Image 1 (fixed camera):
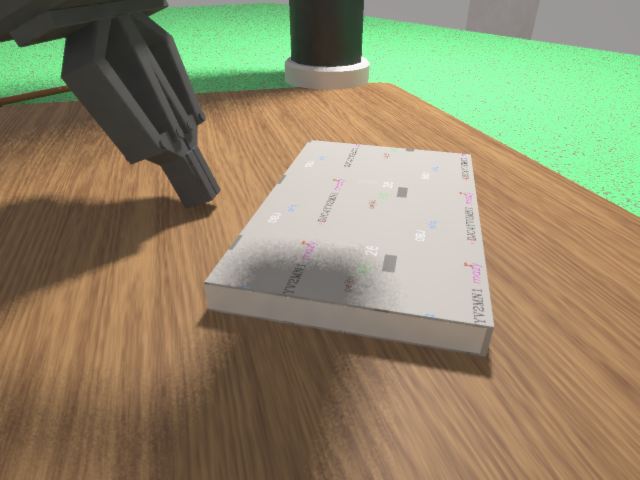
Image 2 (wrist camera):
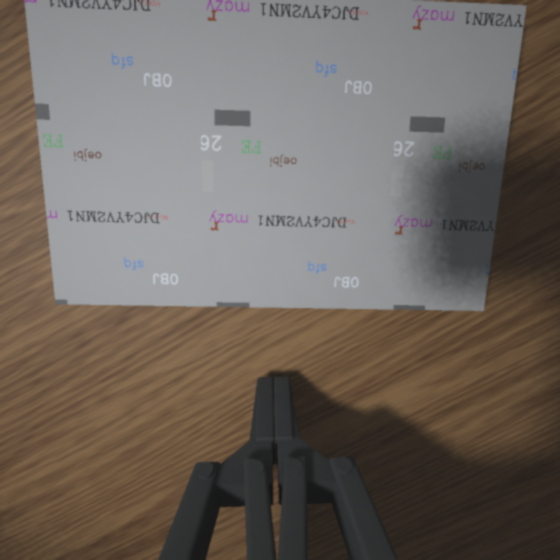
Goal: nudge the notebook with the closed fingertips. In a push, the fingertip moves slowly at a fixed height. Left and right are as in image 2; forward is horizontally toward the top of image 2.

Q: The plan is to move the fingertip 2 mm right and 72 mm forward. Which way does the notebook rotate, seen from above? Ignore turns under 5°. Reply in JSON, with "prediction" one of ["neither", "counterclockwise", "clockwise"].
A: {"prediction": "neither"}
